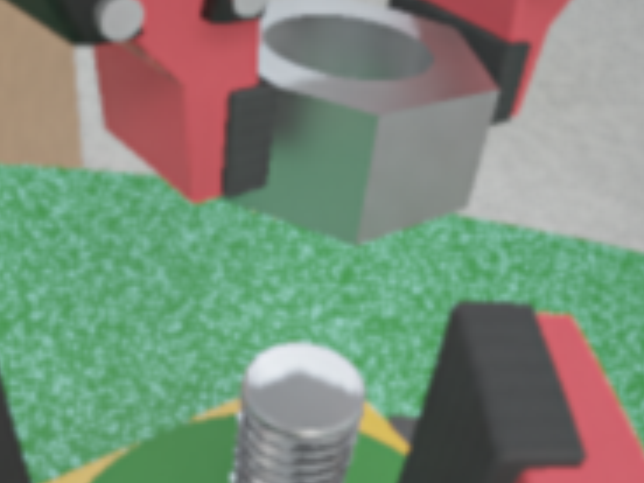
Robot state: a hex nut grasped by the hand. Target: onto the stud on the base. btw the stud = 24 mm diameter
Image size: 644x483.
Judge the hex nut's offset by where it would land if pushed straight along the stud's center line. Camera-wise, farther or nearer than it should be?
Farther
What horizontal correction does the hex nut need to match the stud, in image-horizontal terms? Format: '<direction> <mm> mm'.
right 1 mm
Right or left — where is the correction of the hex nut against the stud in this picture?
Right
